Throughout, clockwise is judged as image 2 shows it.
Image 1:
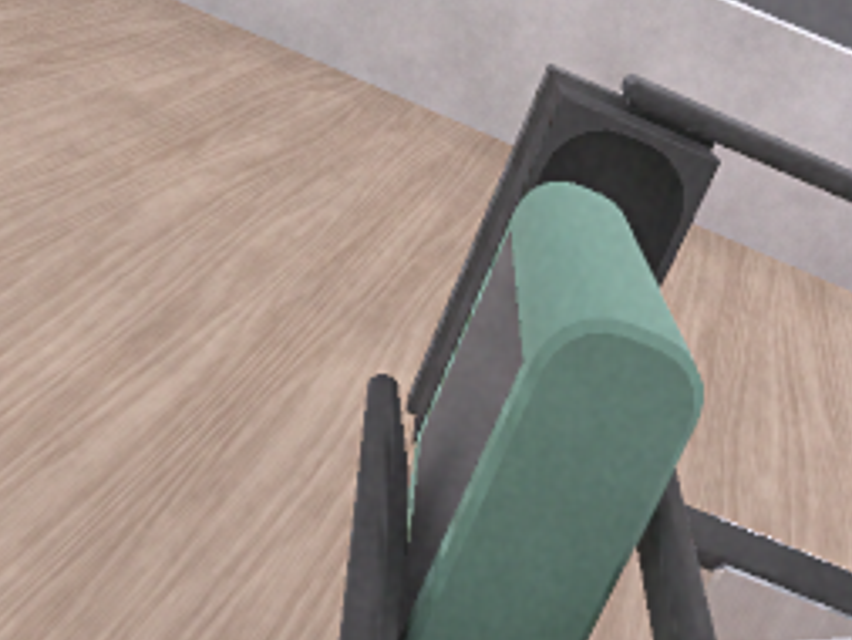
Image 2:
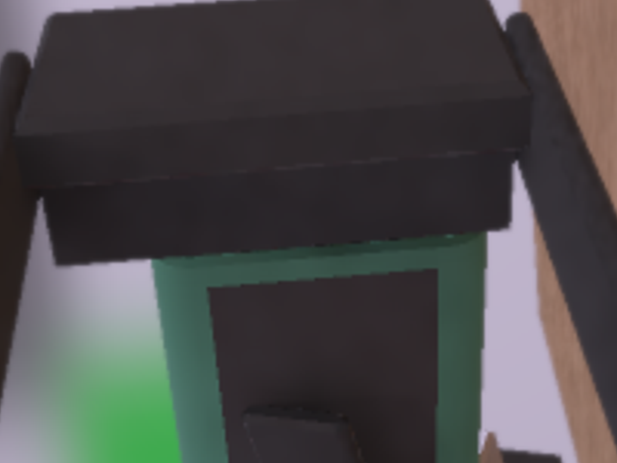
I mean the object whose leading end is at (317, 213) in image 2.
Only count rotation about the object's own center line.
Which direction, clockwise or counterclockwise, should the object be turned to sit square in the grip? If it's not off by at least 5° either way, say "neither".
Clockwise
